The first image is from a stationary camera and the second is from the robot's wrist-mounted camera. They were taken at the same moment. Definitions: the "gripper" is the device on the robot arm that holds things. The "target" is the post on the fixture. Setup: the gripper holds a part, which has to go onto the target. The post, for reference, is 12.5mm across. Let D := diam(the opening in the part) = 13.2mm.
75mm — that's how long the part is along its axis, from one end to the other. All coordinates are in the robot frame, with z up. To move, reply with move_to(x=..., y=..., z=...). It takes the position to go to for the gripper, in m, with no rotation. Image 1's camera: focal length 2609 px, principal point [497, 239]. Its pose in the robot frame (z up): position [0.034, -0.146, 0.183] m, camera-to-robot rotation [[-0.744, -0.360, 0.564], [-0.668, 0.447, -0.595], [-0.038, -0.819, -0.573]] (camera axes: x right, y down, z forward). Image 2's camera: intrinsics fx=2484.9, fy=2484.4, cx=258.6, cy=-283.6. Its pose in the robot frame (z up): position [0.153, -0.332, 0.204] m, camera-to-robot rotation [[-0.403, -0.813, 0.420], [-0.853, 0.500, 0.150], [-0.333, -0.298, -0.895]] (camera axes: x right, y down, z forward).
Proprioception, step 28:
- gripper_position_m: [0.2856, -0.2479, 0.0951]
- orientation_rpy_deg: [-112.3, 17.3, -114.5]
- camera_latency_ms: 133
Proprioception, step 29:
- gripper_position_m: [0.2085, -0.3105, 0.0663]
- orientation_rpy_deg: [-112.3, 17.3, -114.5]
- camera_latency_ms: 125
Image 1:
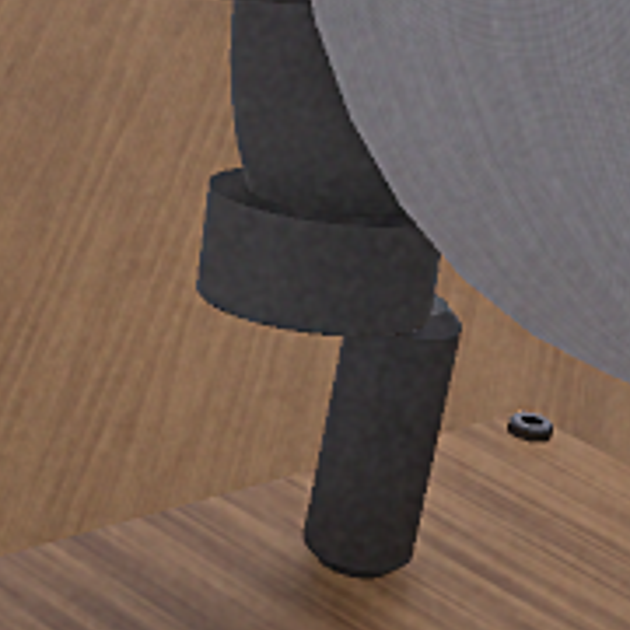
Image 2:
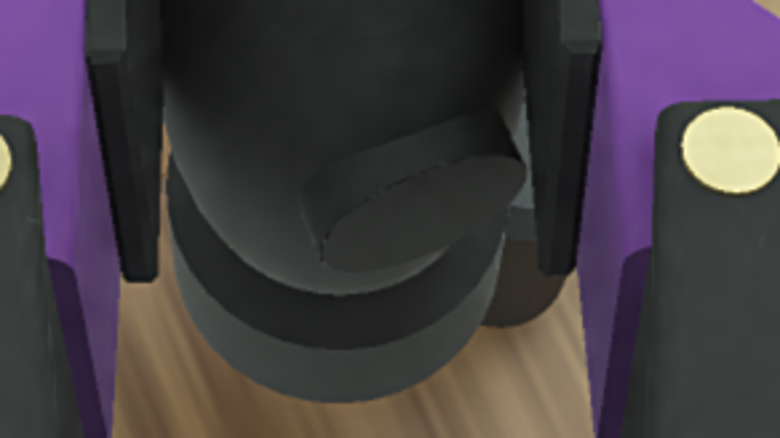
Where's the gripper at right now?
[0.2085, -0.3105, 0.0663]
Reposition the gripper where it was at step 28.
move_to(x=0.2856, y=-0.2479, z=0.0951)
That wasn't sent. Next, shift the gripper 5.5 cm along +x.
move_to(x=0.2635, y=-0.3105, z=0.0663)
